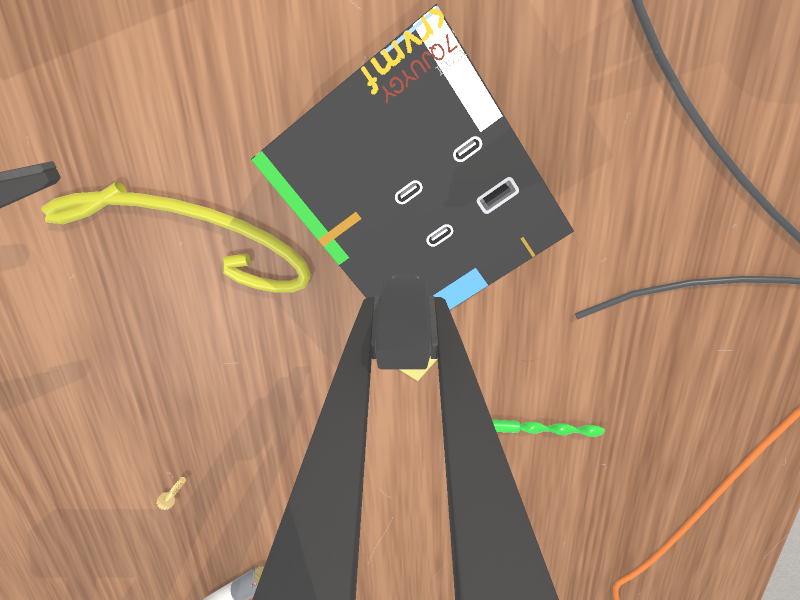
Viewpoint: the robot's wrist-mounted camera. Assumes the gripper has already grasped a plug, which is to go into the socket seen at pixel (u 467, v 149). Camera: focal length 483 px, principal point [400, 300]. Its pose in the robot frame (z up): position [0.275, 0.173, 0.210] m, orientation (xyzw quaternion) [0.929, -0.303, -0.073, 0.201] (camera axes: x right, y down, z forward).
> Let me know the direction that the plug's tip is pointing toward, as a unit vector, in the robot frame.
[0.02, 0.00, -1.00]
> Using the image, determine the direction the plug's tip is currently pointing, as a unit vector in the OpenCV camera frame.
[0.03, -0.43, 0.90]
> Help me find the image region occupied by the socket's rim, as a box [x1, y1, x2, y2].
[455, 139, 479, 159]
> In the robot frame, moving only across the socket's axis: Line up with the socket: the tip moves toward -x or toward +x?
+x
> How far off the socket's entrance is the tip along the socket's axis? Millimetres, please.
Hard to tell when looking along the axis: about 18 to 37 mm. A side view would settle it.
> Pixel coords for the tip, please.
[405, 278]
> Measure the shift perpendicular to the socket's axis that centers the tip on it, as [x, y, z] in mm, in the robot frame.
[37.4, 15.8, 0.0]
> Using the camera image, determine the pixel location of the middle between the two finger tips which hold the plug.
[404, 303]
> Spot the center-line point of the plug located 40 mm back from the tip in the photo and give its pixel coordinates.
[403, 343]
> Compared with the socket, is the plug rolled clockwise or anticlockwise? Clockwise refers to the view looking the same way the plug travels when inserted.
Clockwise
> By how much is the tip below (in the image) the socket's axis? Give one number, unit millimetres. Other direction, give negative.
+35
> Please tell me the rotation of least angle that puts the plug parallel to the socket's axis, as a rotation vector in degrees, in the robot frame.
[0, 1, 0]
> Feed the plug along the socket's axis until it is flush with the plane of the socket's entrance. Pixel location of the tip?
[405, 247]
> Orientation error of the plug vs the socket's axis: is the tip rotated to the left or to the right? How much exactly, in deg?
Right, 1 degree
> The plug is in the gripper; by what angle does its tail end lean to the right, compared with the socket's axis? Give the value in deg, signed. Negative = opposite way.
-1
